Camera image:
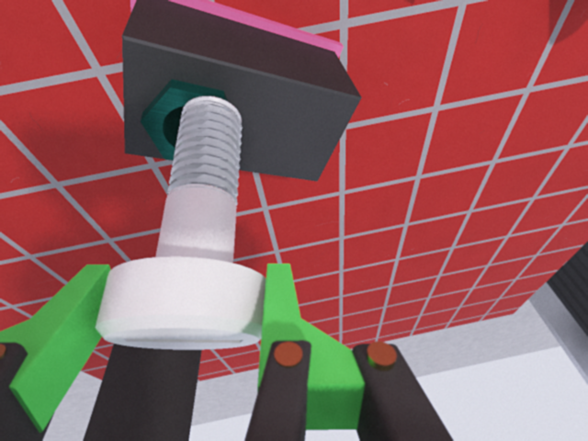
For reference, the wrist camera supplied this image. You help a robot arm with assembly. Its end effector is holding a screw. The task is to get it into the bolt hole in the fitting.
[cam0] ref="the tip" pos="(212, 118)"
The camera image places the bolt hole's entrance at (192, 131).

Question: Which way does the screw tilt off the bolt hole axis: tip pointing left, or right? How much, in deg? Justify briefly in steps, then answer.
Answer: Tip at (212, 118)
50 mm back along its center line: (195, 259)
If it were straight, that would be at (215, 236)
The difference has a component of 19.2 px left
At about 4.15 px/mm, that's 19.2 / 4.15 = 4.6 mm
Its back end leans asin(4.6 / 50) = 5° that way, so its tip points right
Final answer: right, 5 deg

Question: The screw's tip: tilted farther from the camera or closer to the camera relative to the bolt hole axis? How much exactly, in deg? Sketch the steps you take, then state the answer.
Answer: If it were straight, the screw would be seen about 32° from end-on
It's seen about 46° from end-on
Its back end leans 46 - 32 = 14° farther from the camera, so its tip points closer to the camera
Final answer: closer, 14 deg

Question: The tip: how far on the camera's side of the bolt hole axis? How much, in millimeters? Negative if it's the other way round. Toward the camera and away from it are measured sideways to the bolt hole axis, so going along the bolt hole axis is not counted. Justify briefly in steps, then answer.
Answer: Tip at (212, 118), bolt hole at (192, 131)
Gap along the axis ≈ 5.8 mm
Pushed straight in, it lands at (212, 108)
Its miss has a component of 24.2 px closer to the camera
Scale that way ≈ 2.46 px/mm
Offset = 24.2 / 2.46 = 9.8 mm
Final answer: +9.8
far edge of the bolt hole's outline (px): (192, 153)
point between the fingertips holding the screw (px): (192, 284)
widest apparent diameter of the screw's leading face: 56 px
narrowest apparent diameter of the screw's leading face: 39 px
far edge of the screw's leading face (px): (212, 136)
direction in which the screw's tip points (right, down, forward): [-0.02, -0.88, 0.48]
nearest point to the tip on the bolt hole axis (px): (192, 140)
